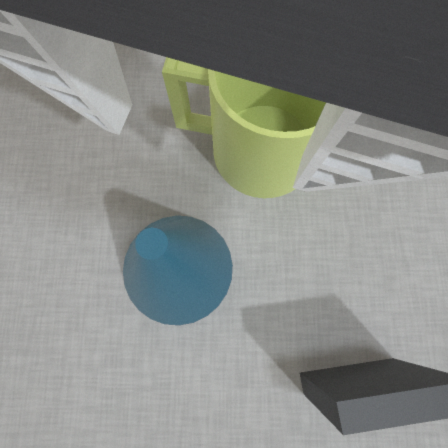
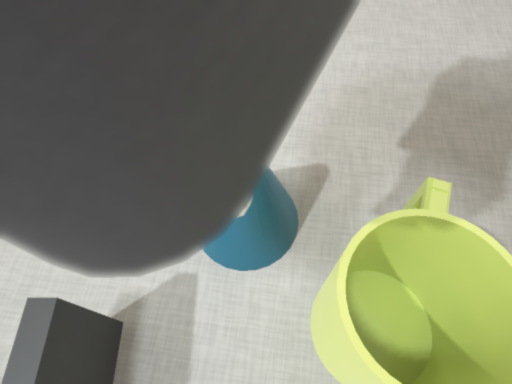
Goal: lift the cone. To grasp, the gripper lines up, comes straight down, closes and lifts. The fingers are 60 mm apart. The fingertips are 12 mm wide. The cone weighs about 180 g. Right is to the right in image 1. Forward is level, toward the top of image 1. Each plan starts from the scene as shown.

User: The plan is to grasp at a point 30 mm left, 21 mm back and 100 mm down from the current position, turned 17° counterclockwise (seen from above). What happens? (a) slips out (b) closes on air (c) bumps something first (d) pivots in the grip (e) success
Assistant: e

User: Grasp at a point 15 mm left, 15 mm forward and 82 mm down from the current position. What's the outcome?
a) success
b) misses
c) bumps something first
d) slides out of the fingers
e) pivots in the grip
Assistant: b

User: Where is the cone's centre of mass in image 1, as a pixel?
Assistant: (172, 263)

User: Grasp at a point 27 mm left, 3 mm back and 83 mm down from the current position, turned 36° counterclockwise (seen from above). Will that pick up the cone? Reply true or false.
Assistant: false

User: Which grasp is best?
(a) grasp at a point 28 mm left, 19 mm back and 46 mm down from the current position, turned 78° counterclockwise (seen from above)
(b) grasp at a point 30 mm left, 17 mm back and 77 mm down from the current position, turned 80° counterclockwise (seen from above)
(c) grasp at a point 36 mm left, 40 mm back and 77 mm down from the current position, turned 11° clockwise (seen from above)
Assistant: (b)

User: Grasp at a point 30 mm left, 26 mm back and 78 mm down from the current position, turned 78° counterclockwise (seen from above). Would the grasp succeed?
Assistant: Yes.

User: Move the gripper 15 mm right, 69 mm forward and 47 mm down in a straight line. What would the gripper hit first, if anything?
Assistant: Nothing

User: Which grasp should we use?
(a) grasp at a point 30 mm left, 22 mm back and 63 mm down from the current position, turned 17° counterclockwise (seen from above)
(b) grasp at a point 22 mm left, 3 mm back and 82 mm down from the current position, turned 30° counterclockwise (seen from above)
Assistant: (a)

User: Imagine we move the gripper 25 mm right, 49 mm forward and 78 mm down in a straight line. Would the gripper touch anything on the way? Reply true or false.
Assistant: true

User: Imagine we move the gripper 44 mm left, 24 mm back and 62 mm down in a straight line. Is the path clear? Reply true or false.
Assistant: true

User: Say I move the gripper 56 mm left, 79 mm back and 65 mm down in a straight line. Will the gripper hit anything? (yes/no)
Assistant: no
